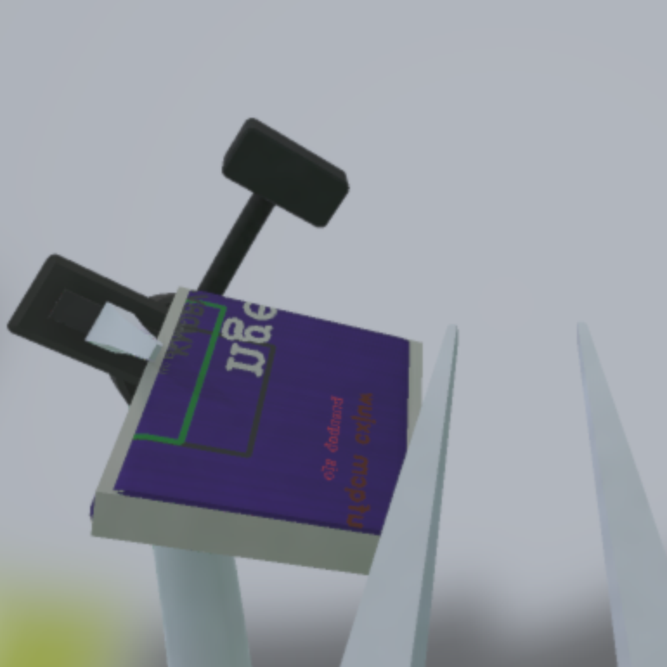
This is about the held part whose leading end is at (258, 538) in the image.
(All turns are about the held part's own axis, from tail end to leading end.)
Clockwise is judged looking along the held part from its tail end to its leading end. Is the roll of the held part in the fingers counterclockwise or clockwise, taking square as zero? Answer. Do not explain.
Clockwise

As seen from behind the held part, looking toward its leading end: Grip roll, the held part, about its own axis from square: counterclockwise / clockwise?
Clockwise
